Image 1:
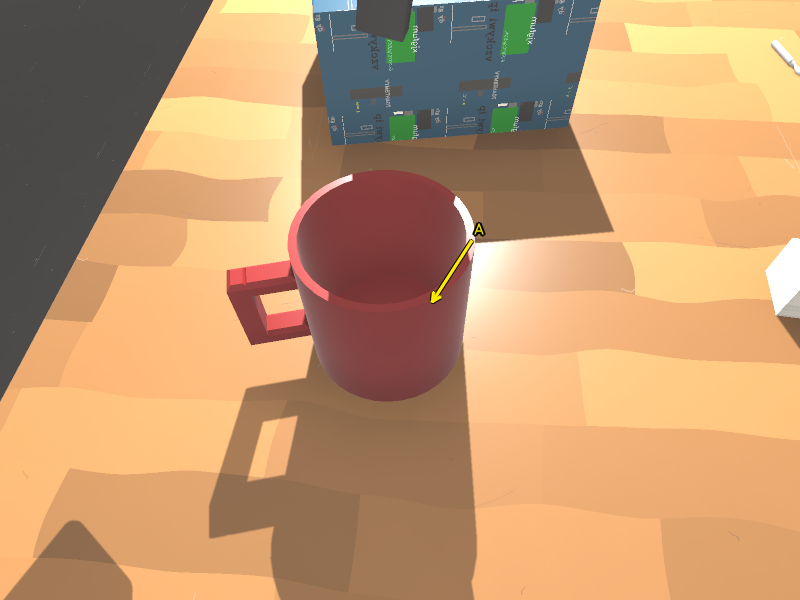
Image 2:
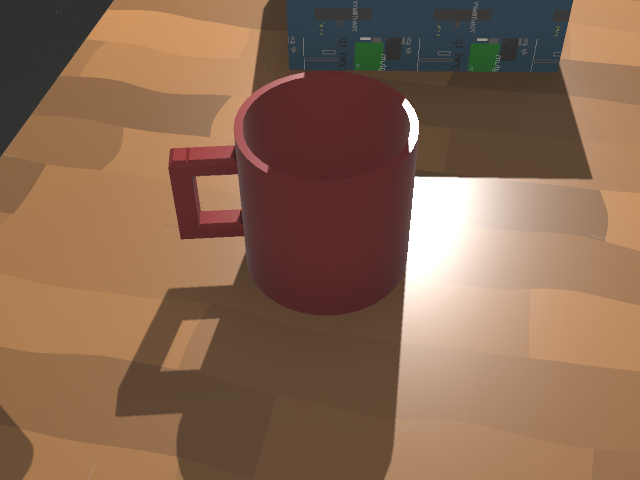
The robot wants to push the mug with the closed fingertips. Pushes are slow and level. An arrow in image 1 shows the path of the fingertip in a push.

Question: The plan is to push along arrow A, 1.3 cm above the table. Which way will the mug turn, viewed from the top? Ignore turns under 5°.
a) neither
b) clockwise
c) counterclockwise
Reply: b
